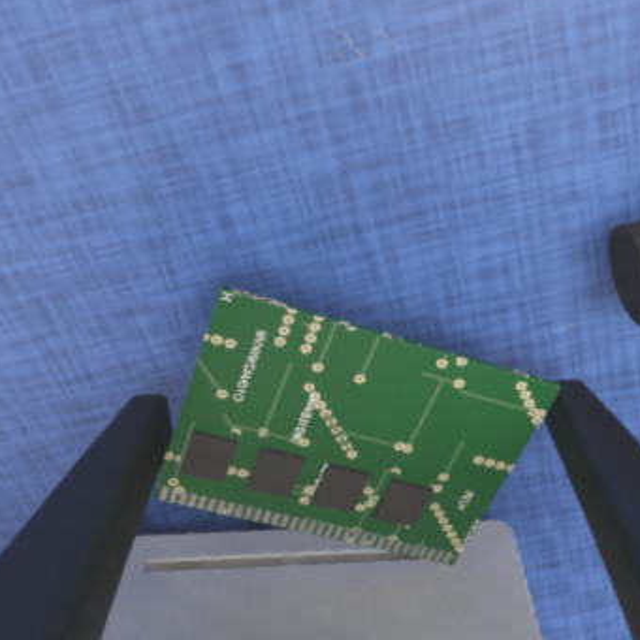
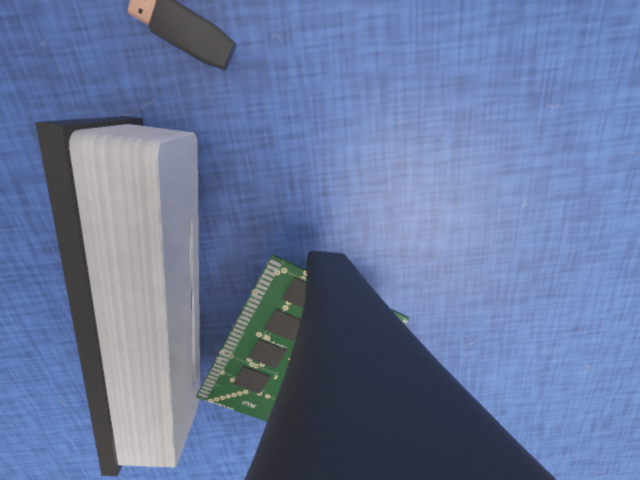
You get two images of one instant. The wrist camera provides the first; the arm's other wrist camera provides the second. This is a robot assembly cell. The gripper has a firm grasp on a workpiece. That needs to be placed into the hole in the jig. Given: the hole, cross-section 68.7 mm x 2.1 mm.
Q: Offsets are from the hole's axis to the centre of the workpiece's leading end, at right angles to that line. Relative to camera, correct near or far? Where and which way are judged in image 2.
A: Far

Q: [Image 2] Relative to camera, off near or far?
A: Near

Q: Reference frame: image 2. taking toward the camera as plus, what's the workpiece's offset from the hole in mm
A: +0.8 mm

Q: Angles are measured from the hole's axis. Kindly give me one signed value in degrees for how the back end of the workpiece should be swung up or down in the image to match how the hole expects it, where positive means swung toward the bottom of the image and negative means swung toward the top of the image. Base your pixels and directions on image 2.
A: -17°

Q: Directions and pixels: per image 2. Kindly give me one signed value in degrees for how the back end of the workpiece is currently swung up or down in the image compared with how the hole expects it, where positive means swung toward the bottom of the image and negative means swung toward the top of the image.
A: +17°

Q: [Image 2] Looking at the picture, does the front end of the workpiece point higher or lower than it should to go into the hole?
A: higher

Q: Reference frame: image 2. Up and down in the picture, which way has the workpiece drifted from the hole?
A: Down

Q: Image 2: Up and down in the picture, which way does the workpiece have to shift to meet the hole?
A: Up

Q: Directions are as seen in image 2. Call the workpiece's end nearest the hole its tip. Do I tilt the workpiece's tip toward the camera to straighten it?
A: No.
